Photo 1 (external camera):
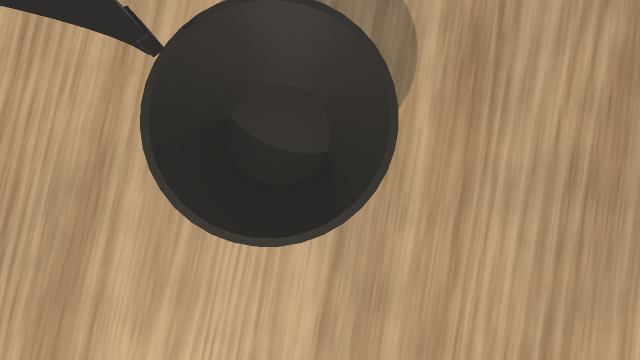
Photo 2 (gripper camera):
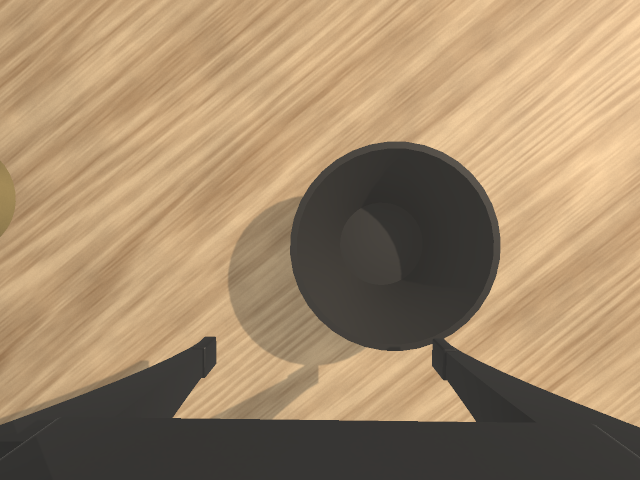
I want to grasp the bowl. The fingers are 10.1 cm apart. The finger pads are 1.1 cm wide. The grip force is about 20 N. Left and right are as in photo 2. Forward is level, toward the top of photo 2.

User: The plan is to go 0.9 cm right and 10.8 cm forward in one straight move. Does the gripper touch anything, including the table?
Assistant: No.
